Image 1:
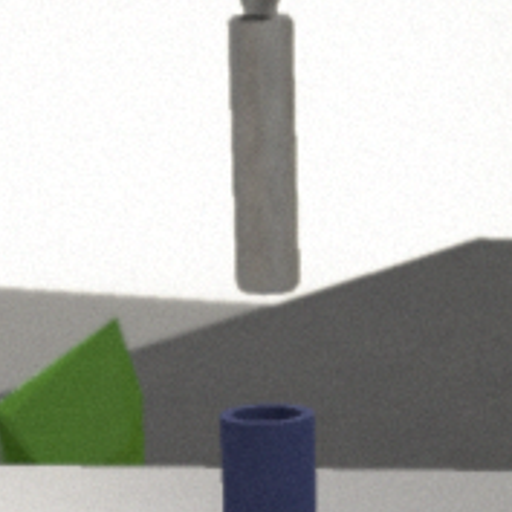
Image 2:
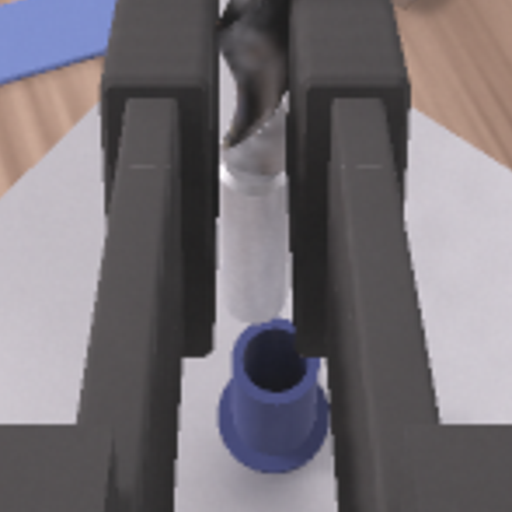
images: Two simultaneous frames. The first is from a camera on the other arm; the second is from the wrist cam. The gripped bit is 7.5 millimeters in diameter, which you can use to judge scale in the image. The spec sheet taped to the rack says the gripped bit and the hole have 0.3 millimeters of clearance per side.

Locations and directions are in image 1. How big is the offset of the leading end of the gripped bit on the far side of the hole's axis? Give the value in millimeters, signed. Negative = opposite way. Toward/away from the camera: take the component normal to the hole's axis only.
3
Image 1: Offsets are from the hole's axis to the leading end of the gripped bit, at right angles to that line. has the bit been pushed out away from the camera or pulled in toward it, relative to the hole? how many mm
pushed out away from the camera, 3 mm
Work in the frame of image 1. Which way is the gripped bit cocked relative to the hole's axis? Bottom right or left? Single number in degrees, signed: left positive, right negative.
0.2
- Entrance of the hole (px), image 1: (266, 413)
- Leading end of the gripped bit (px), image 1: (268, 291)
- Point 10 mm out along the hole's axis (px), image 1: (263, 327)
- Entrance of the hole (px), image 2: (275, 360)
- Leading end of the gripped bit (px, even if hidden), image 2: (254, 296)
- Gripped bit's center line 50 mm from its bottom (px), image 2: (254, 45)
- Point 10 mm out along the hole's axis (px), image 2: (277, 326)
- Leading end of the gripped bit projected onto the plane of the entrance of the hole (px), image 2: (253, 343)
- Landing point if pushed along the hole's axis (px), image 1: (272, 407)
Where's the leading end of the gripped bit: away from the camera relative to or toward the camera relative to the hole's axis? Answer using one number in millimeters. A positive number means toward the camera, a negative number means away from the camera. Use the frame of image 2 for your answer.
-2
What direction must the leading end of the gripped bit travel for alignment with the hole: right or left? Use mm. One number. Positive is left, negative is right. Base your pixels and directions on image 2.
-3
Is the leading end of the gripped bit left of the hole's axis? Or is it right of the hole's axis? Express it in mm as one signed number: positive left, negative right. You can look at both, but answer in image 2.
3
